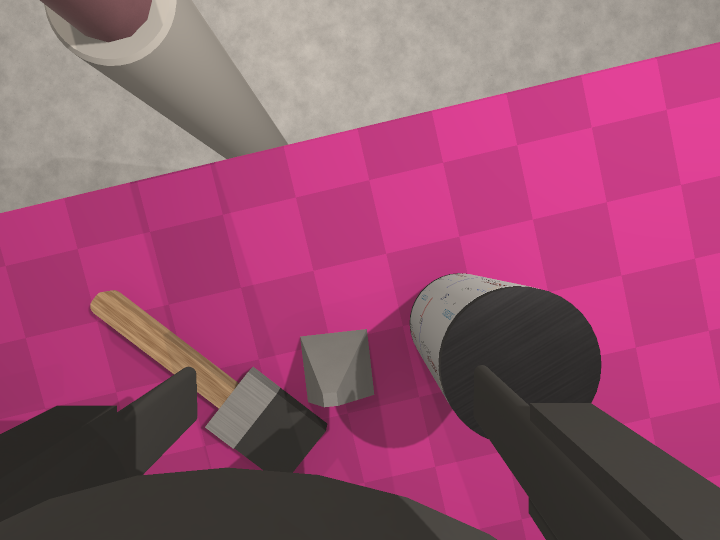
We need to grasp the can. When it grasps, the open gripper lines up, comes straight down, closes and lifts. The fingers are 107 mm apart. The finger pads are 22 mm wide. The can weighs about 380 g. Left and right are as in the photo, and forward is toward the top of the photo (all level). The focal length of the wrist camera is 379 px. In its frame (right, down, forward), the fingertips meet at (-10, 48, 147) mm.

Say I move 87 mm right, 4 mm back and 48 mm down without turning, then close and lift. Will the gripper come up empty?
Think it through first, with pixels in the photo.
Open fingertips: (405, 367) and (613, 366)
Their height above the table: 89 mm
Way in: clear.
The fingers overlap it by 21 mm from their tips.
Width at the pads: 73 mm
Once gripped, the pads press on it head-on.
Weight: about 380 g
Center of mass: (482, 339), 7 mm horizontally from the middle of where it's gripped
The pads can hold that.
Answer: No
